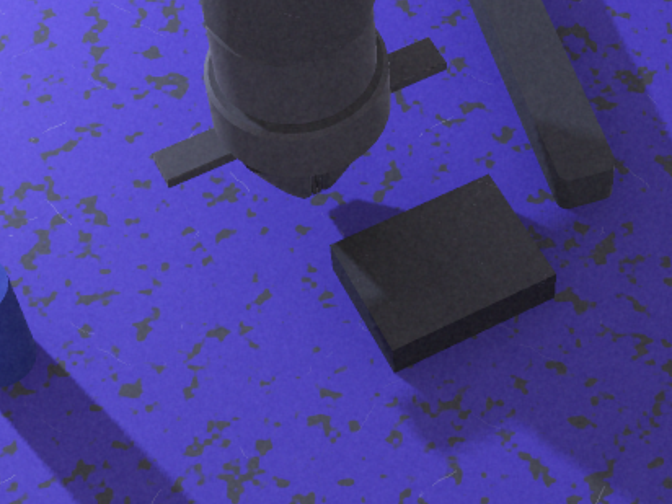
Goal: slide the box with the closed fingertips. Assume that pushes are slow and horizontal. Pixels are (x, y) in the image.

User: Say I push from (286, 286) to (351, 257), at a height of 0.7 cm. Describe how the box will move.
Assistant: It slides, and turns clockwise by about 15° (seen from above).
